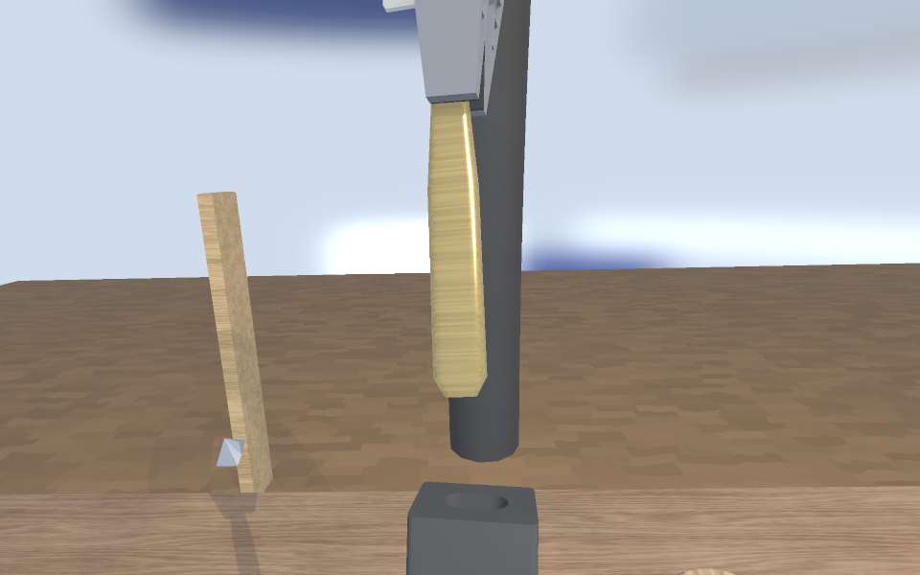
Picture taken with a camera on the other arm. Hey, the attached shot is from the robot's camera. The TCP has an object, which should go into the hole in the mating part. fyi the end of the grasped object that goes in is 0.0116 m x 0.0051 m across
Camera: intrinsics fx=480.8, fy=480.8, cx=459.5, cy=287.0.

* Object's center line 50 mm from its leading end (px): [452, 168]
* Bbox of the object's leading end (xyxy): [444, 395, 476, 397]
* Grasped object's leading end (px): [460, 396]
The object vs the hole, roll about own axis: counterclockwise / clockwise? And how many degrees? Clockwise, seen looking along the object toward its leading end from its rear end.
Clockwise, 4°
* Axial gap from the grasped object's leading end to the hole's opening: 23 mm
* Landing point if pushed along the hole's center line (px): [458, 506]
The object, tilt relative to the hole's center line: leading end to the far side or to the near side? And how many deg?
Near side, 4°
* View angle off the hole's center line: 69°
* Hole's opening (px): [475, 501]
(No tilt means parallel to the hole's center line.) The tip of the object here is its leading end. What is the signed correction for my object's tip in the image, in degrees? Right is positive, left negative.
-3°
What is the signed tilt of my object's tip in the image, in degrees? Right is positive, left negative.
3°
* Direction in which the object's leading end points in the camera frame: [0.04, 0.99, -0.11]
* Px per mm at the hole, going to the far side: 1.9
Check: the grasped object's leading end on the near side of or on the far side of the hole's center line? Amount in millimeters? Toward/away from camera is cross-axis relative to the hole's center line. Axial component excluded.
Near side, 3 mm
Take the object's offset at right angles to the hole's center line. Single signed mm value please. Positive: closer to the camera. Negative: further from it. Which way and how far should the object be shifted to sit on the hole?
-3
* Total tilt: 5°
